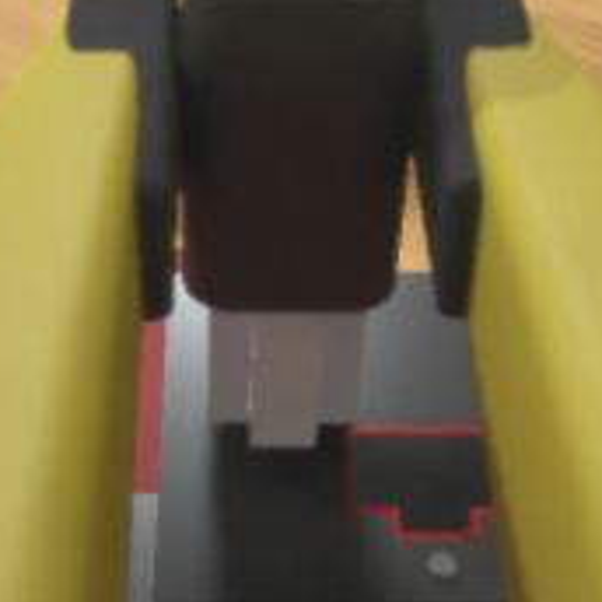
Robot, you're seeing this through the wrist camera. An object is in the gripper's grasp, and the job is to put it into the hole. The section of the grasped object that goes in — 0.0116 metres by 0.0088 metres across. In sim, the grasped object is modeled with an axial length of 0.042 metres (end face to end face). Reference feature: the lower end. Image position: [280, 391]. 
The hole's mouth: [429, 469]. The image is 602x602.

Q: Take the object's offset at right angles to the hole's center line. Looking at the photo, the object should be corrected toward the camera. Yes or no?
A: Yes

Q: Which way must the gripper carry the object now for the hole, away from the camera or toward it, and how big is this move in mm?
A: Toward the camera, 4.2 mm.

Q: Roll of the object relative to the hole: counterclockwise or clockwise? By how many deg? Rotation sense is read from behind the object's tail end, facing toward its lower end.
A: 0 degrees

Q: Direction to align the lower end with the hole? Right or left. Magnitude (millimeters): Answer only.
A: 12.0 mm right

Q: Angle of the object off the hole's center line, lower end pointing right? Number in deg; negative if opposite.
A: -1

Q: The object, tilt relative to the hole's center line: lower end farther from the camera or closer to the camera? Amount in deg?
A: 0 degrees

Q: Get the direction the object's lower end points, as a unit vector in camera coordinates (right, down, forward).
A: [-0.02, 0.81, 0.59]

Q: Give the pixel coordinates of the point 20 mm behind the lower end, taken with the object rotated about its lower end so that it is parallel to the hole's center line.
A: [283, 204]

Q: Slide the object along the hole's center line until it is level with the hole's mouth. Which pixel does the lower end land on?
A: [280, 414]
